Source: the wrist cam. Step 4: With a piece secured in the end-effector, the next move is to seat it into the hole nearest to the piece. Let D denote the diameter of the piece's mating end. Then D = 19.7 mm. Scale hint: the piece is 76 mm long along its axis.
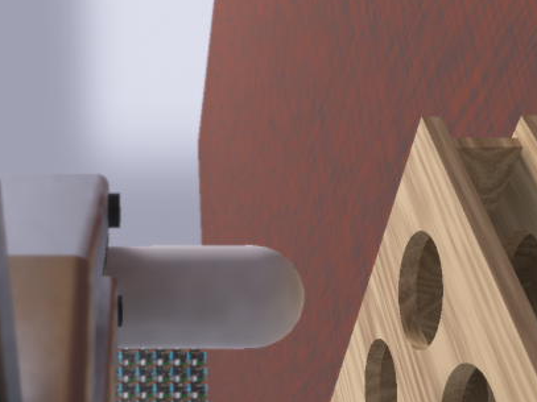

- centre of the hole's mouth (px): (418, 291)
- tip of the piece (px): (302, 296)
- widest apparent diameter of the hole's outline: 120 px
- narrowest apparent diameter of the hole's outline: 45 px
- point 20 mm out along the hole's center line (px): (313, 291)

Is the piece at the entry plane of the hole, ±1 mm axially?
no
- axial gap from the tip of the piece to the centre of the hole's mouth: 2.2 cm
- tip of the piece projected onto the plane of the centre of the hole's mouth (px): (418, 296)

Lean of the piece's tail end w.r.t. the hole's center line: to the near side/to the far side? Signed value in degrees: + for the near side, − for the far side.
0.0

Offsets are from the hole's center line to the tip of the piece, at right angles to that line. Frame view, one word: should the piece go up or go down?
up

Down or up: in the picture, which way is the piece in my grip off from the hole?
down
